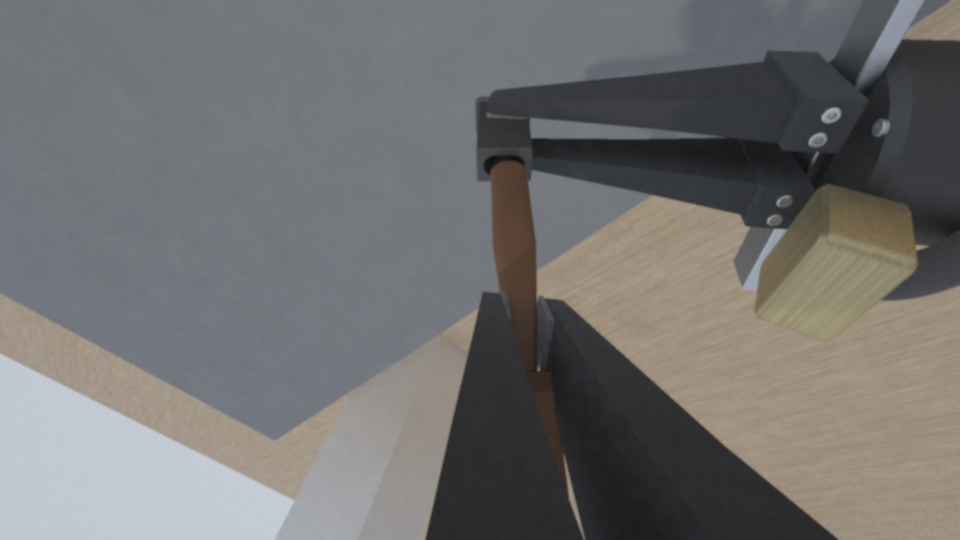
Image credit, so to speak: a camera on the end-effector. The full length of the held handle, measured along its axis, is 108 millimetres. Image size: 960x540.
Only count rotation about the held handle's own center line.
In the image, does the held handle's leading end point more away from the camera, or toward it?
away

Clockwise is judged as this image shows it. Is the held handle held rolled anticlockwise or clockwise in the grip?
anticlockwise

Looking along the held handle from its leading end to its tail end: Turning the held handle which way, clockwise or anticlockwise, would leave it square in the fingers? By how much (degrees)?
anticlockwise, 10 degrees
